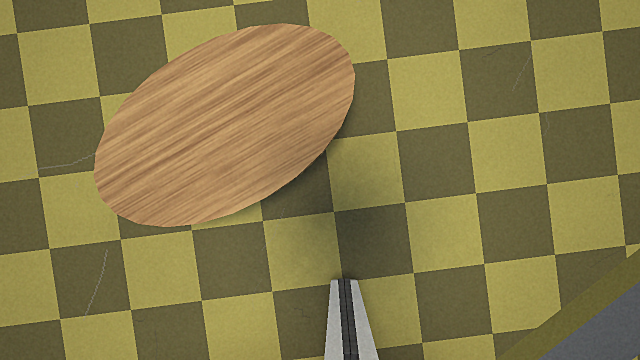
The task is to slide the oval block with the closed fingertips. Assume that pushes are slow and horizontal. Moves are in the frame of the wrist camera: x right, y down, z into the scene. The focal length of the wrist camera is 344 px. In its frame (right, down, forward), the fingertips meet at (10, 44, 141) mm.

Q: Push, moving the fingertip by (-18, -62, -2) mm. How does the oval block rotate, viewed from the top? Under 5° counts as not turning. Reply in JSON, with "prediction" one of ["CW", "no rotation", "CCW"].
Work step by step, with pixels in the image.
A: The push goes from (343, 286) to (299, 135).
In the image, it goes mostly up.
The center of mass is at (230, 129).
The push's line passes right of the center of mass.
Pushing up, right of the center of mass, turns it counterclockwise.
Answer: {"prediction": "CCW"}

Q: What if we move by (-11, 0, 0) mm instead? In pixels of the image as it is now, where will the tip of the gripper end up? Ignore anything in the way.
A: (316, 286)
